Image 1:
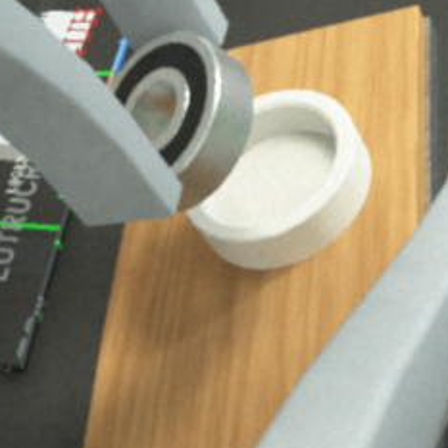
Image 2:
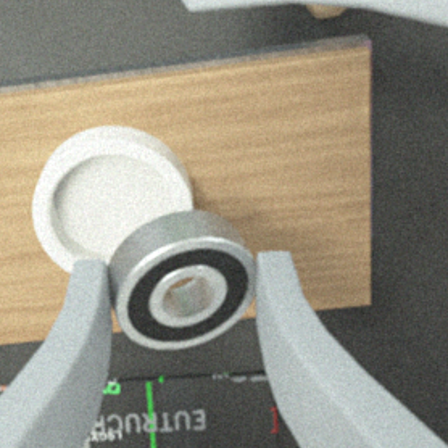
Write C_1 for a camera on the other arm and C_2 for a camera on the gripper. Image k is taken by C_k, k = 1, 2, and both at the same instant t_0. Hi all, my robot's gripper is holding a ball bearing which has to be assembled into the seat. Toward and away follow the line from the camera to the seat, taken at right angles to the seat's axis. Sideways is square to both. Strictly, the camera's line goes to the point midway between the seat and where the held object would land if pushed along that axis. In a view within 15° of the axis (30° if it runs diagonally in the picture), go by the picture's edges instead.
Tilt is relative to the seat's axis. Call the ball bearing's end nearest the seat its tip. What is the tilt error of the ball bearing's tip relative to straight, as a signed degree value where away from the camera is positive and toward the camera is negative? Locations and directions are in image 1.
+4°
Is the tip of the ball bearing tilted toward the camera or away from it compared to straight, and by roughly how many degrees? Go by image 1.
Away from the camera, 4°
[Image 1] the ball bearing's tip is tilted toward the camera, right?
no
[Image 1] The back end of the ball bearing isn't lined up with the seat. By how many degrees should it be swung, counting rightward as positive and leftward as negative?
+21°
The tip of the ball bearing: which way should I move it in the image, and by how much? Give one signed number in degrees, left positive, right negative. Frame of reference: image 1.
21°
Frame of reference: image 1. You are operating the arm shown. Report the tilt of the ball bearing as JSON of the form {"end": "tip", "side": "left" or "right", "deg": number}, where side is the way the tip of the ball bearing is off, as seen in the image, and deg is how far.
{"end": "tip", "side": "right", "deg": 21}
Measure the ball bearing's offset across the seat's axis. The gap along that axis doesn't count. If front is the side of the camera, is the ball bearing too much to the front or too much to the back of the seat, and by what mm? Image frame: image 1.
Too much to the front, 11.4 mm.
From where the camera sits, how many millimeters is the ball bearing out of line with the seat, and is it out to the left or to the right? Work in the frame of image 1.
8.1 mm, to the left
